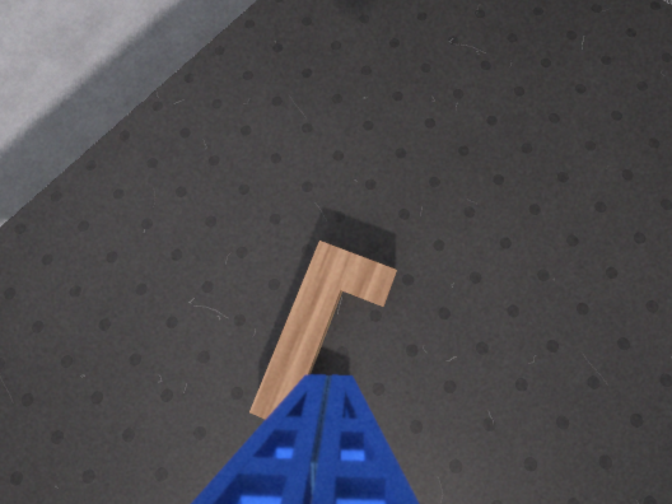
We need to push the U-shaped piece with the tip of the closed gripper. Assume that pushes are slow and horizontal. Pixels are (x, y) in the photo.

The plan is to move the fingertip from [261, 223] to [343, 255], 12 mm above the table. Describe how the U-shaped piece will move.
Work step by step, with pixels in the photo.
In the photo, it goes mostly right.
The center of mass is at [319, 334].
The push's line passes above the center of mass.
Pushing right, above the center of mass, turns it clockwise.
Answer: It slides, and turns clockwise by about 20° (seen from above).
